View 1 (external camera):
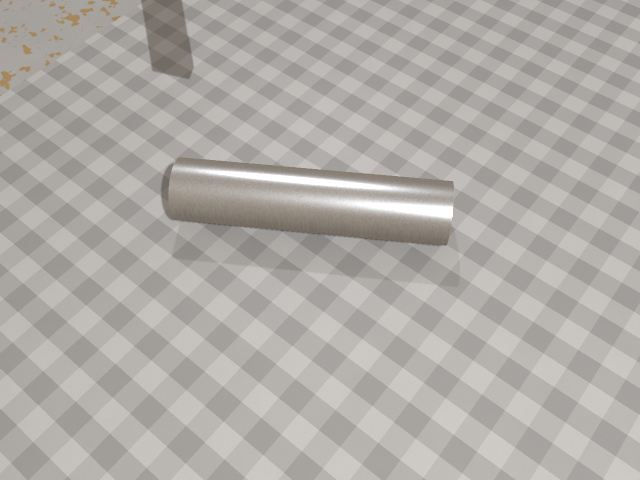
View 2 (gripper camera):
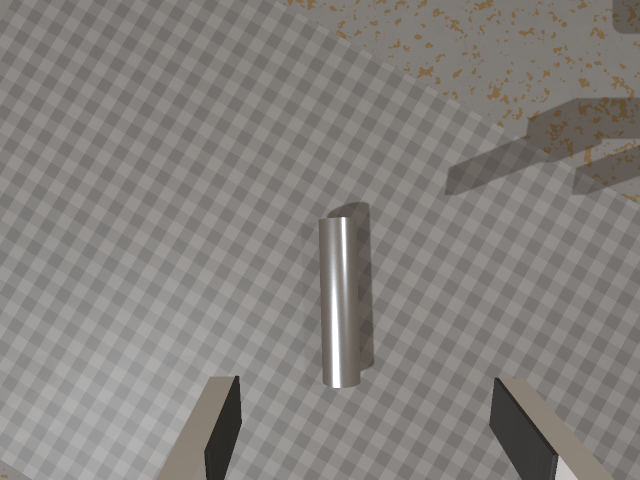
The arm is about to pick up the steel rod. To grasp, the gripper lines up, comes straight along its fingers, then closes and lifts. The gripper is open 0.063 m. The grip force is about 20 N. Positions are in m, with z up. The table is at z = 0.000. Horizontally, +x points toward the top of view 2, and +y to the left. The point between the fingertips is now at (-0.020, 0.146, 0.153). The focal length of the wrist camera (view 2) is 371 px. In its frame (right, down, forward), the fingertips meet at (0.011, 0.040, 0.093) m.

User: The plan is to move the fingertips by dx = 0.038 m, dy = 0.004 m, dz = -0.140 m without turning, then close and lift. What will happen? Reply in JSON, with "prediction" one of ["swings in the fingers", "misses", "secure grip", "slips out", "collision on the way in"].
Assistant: {"prediction": "secure grip"}

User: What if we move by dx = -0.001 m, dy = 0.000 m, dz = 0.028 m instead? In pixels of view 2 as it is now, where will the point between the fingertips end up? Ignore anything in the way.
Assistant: (382, 469)

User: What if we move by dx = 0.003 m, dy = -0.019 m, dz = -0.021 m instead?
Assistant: (420, 363)

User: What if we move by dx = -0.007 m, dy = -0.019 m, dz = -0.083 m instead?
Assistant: (386, 347)

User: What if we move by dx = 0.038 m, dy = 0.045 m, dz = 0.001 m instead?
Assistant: (189, 250)

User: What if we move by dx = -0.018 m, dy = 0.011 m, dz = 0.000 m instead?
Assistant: (321, 471)

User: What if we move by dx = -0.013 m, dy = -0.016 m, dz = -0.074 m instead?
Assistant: (382, 364)

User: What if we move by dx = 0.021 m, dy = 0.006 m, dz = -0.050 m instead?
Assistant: (335, 295)
